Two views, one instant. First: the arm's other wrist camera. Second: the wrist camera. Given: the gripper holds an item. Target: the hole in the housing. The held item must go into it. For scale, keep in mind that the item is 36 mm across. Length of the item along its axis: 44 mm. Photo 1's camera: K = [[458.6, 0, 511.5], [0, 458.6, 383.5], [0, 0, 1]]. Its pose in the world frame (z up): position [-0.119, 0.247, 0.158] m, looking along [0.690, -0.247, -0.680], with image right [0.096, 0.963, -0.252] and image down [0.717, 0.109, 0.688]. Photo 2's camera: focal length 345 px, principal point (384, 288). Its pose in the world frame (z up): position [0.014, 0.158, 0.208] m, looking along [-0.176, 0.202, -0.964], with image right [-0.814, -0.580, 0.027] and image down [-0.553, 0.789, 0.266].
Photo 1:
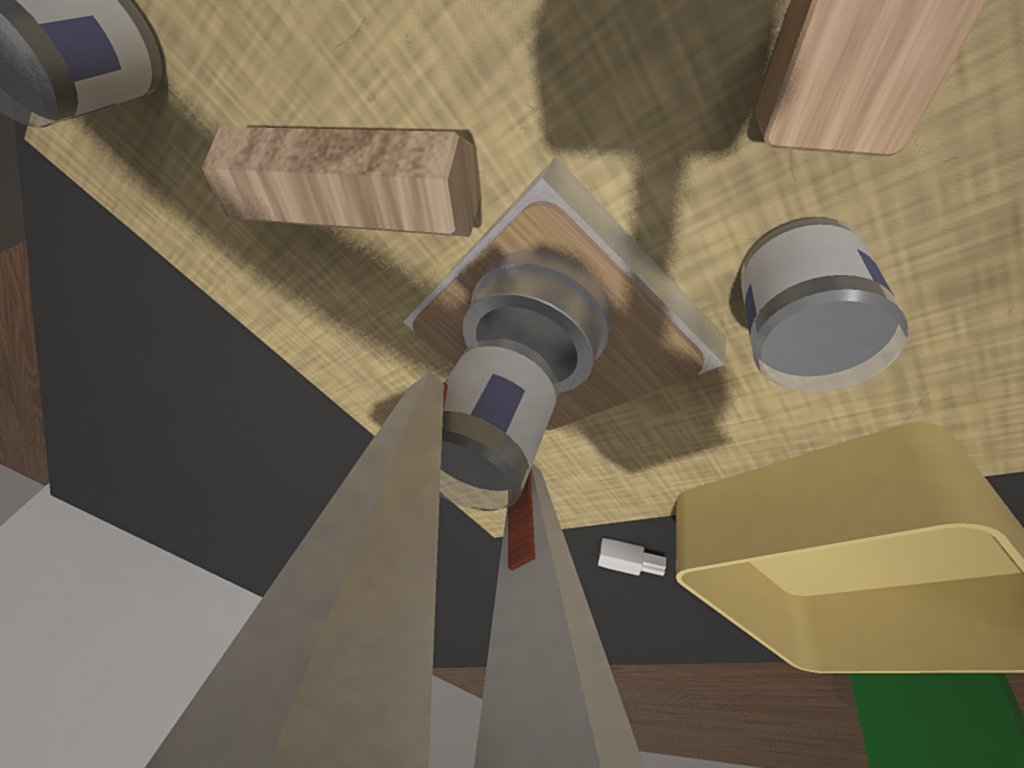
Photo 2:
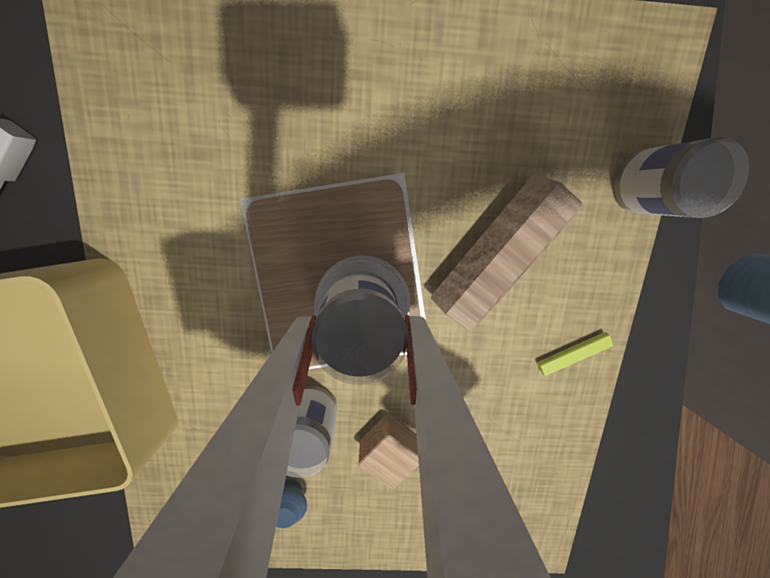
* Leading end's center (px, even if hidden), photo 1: (510, 375)
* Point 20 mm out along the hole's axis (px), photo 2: (358, 315)
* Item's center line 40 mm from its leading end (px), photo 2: (360, 337)
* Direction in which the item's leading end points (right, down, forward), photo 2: [-0.08, -0.21, 0.97]
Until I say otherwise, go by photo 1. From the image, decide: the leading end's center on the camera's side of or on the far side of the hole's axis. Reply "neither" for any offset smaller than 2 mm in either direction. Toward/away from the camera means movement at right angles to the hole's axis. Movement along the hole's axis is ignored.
neither
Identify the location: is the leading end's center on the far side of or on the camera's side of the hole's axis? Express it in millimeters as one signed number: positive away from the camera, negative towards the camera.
1.4
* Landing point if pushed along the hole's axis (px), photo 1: (522, 350)
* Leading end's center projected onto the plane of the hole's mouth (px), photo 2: (360, 304)
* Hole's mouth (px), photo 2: (361, 307)
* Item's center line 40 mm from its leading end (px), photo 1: (465, 465)
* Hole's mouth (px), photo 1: (525, 348)
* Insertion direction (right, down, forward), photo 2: [-0.01, -0.13, 0.99]
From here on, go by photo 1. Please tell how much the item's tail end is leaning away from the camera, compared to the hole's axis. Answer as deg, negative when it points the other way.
-6
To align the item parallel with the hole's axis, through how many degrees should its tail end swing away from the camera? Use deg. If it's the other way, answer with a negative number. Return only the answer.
6
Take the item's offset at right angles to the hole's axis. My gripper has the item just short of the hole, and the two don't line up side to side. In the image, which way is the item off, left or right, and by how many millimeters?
Left, 0.7 mm
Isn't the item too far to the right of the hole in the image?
No
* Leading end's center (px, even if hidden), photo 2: (359, 309)
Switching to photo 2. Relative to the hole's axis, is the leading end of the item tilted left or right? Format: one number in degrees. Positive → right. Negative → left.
-4
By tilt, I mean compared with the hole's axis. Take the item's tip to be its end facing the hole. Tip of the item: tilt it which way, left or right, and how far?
4° to the right
